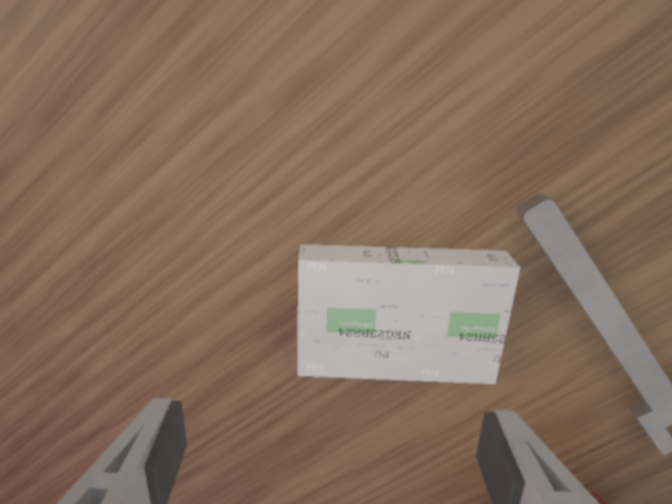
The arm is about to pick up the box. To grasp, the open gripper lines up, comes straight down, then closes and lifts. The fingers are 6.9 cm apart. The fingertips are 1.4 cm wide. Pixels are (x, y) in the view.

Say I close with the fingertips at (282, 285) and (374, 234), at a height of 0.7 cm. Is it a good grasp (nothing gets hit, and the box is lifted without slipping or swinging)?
No
